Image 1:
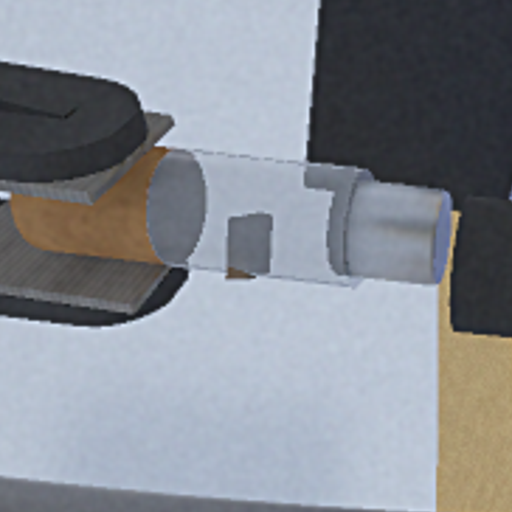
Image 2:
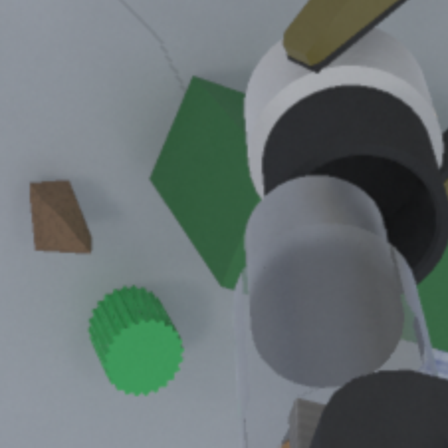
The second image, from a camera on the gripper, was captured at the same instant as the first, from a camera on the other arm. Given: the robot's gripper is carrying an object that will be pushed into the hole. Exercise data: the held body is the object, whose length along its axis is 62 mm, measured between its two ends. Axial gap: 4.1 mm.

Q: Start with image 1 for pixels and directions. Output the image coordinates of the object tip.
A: (443, 238)
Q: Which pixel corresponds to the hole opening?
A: (462, 264)
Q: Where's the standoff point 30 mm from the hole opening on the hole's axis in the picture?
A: (267, 243)
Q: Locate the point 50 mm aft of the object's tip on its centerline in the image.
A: (129, 201)
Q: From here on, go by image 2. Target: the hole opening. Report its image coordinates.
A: (360, 226)
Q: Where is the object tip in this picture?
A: (314, 234)
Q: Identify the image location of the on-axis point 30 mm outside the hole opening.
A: (394, 402)
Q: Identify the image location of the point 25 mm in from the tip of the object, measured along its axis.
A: (336, 379)
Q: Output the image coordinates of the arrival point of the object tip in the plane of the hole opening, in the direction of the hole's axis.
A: (311, 214)
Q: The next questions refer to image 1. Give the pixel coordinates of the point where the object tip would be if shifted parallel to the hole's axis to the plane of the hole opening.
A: (468, 241)
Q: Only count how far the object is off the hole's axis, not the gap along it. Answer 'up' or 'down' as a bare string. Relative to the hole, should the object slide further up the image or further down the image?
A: down
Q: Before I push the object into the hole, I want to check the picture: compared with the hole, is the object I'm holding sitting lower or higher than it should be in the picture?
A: higher
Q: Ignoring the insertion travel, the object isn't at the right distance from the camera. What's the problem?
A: It's too far from the camera.
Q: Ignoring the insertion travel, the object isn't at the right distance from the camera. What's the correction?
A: Bring it closer to the camera.
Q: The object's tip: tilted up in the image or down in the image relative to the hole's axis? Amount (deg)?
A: down, 1°
